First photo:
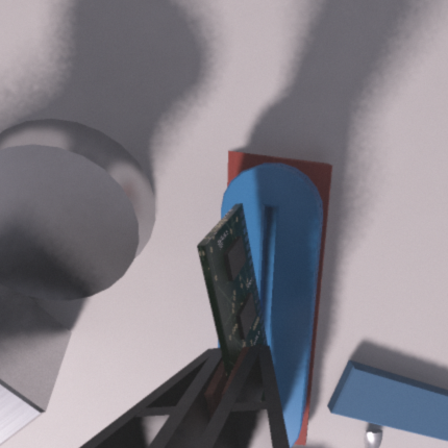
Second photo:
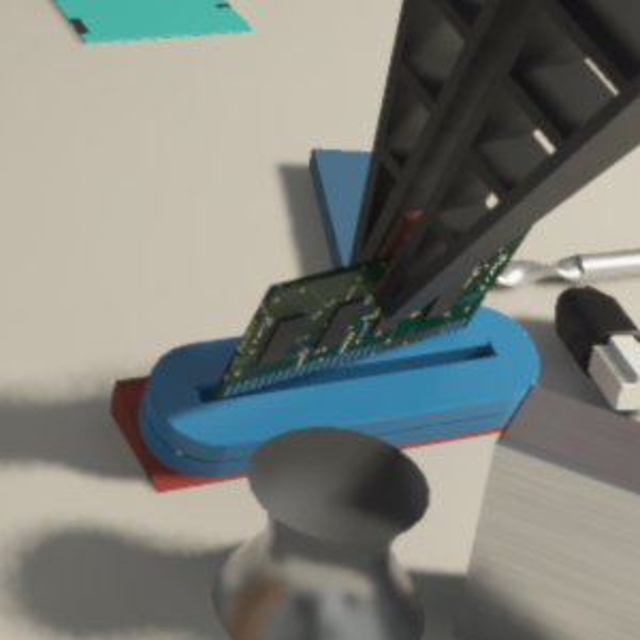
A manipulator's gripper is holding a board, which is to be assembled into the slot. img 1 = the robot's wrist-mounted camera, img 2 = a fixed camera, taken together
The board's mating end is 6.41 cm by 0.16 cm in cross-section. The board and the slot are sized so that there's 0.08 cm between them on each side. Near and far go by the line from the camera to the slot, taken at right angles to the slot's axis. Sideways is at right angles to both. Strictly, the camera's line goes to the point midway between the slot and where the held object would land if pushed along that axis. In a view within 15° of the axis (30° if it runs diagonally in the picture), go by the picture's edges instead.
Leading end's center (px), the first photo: [261, 323]
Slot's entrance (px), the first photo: [263, 327]
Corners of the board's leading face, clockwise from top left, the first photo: [236, 208], [243, 207], [280, 417], [275, 417]
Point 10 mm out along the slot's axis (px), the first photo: [256, 340]
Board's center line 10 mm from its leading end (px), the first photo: [253, 340]
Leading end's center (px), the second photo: [344, 359]
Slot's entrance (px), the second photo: [350, 370]
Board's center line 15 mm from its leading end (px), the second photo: [372, 312]
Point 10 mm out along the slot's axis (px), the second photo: [364, 341]
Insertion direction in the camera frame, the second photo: [-0.19, 0.66, 0.73]
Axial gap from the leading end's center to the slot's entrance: 4.5 mm
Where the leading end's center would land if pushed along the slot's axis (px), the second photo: [338, 372]
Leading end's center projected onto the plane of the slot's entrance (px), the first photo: [264, 317]

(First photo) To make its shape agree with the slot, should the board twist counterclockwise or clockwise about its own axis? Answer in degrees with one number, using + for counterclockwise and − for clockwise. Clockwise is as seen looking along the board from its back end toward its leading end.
-11

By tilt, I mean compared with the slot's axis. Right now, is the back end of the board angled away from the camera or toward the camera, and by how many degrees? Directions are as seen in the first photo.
Away from the camera, 6 degrees

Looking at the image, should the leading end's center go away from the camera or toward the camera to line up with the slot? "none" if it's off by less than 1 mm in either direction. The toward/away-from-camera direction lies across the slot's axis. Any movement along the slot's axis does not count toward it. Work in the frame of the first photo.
Away

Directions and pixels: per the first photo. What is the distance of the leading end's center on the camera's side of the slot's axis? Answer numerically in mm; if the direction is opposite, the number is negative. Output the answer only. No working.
2.5

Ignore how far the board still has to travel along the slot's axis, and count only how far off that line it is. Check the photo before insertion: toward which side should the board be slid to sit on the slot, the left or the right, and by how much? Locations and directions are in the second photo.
The right, 2.0 mm

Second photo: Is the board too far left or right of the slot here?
left
